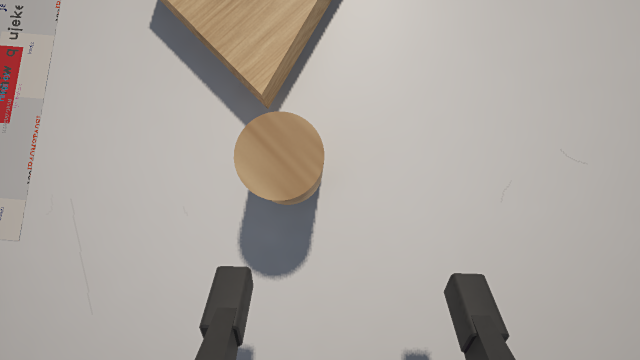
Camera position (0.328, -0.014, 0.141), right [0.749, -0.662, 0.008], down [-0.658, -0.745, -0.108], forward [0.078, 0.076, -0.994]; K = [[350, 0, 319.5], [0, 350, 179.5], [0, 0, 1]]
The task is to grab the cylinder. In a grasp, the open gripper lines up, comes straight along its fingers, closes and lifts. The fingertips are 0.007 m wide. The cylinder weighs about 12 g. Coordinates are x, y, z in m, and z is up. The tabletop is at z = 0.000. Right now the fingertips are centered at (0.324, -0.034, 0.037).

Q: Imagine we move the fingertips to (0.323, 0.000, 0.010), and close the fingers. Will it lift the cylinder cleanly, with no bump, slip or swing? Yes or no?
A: No

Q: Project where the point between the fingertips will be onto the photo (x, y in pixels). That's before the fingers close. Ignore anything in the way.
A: (281, 199)
